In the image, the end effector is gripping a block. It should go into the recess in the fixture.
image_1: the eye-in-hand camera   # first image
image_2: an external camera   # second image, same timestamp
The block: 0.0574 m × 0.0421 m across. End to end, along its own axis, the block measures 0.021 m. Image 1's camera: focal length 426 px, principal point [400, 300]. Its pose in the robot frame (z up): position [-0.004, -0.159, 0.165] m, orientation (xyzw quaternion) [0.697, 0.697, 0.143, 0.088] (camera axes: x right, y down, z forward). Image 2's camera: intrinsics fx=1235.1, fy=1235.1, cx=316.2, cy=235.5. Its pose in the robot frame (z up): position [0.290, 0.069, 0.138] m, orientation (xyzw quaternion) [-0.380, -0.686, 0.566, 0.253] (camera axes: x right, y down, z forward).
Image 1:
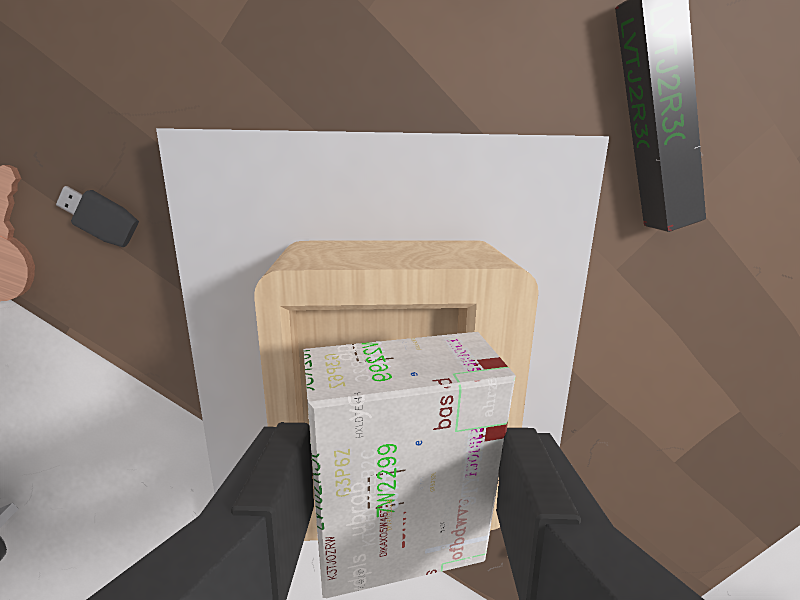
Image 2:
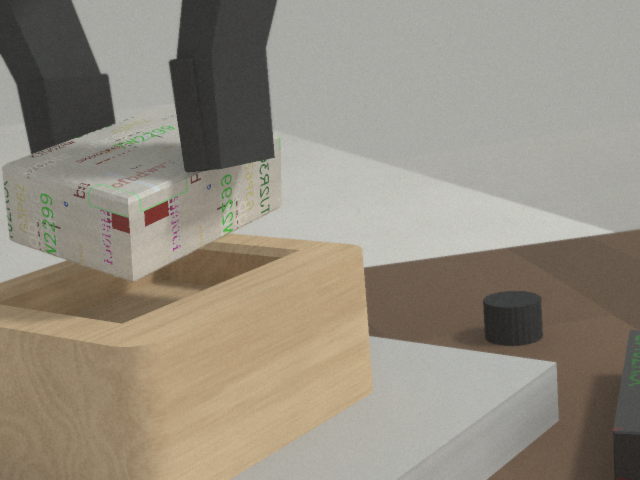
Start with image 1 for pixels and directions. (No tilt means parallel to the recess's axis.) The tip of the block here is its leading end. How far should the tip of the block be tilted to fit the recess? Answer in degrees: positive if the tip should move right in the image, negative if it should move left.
+9°

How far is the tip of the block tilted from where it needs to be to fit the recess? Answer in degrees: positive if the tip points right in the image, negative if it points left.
-9°

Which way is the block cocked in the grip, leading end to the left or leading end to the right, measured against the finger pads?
Left

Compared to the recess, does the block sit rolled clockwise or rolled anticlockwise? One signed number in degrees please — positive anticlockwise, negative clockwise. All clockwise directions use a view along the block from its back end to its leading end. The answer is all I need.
0

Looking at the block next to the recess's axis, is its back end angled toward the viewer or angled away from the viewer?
Away

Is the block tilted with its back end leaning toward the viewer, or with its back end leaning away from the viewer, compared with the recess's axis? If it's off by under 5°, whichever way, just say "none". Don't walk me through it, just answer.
Away

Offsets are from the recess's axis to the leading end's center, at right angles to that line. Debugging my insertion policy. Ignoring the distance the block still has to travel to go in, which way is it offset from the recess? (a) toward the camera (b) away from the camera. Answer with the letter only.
a
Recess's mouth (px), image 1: [380, 414]
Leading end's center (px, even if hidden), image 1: [391, 432]
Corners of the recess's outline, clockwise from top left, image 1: [287, 313], [469, 310], [456, 497], [302, 504]
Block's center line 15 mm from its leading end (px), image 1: [406, 476]
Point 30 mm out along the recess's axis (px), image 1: [384, 489]
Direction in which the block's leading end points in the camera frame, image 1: [-0.24, -0.40, 0.88]
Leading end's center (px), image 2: [150, 225]
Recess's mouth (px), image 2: [141, 274]
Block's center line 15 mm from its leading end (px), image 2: [146, 171]
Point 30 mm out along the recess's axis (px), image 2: [128, 161]
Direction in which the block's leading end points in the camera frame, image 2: [0.00, 0.92, 0.40]
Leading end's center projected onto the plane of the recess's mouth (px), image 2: [155, 272]
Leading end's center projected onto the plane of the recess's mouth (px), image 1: [389, 406]

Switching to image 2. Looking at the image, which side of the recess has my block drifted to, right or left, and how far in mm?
Right, 3.7 mm

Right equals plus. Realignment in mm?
-3.7 mm

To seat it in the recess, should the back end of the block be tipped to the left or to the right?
left
